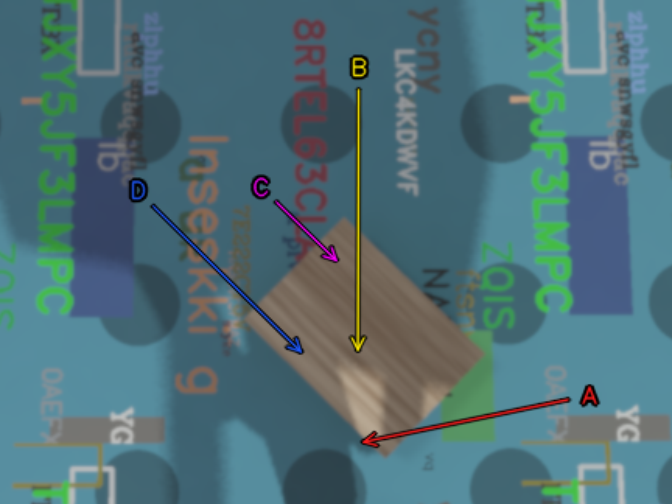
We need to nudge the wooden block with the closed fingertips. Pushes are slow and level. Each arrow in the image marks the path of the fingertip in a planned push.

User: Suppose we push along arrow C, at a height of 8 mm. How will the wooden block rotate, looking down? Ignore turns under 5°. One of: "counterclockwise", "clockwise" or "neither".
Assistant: clockwise
